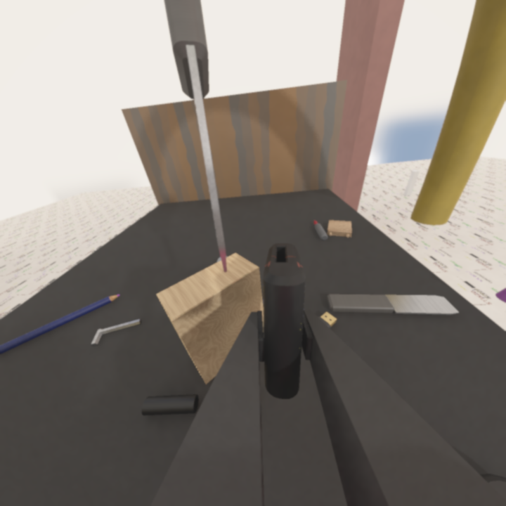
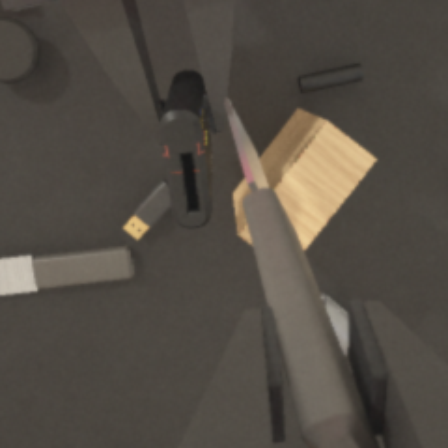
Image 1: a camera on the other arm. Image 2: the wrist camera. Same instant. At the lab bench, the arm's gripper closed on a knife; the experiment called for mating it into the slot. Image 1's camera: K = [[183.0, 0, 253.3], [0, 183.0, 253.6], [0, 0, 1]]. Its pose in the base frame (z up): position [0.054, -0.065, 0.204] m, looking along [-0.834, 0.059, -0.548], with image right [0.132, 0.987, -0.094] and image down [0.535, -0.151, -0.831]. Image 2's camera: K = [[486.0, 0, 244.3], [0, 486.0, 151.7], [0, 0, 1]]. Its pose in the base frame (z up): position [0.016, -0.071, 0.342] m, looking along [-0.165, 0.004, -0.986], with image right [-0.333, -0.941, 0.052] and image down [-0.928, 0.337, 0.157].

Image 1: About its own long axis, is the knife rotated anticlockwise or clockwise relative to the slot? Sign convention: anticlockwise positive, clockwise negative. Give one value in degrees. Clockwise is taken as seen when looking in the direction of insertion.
+21

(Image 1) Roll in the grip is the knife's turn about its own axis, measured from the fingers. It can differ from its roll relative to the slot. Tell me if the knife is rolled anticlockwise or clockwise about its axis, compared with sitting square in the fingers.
anticlockwise

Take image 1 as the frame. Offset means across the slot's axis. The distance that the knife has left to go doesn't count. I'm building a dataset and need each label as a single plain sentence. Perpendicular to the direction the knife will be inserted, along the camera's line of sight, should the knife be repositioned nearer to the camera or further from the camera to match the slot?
It should be repositioned further from the camera.

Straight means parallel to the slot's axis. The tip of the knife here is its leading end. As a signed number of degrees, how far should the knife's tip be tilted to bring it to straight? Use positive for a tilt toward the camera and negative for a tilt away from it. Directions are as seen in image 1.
-5°

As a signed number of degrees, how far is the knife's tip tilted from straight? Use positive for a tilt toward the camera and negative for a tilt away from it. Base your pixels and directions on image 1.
+5°

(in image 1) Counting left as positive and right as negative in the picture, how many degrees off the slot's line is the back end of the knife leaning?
5°

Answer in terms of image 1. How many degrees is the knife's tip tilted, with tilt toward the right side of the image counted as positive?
5°
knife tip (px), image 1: x=223, y=264
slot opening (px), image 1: x=281, y=252
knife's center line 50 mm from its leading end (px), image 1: x=199, y=110
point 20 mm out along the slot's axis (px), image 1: x=281, y=211
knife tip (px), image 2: x=238, y=120
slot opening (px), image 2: x=190, y=184
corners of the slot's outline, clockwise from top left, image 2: x=180, y=154, x=192, y=153, x=199, y=212, x=188, y=213
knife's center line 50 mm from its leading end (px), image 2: x=263, y=198
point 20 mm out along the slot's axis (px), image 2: x=187, y=211
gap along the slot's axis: 3 mm
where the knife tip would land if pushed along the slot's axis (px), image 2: x=237, y=116
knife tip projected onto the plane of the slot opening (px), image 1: x=224, y=273
